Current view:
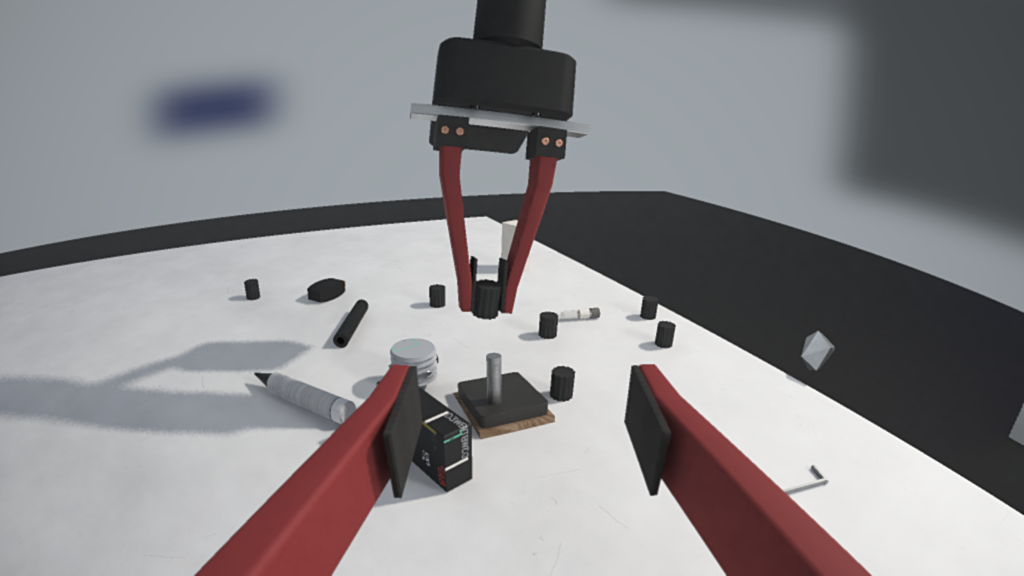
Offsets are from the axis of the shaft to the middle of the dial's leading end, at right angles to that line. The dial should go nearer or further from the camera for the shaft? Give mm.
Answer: Nearer, 8 mm.
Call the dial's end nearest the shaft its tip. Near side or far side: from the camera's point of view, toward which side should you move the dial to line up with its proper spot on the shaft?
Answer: Near side
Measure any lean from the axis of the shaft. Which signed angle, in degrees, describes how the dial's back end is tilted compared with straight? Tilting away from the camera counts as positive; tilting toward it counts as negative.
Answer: -6°
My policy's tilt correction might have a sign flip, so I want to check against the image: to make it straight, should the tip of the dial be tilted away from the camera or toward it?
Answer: The tip should be tilted toward the camera.
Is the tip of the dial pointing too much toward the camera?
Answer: No
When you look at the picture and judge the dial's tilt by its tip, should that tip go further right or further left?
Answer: The tip should go further right.
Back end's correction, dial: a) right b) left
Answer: b
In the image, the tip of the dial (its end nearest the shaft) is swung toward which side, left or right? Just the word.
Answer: left
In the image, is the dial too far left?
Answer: Yes
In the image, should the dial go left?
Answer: No
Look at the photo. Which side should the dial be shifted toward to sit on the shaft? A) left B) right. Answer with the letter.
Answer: B
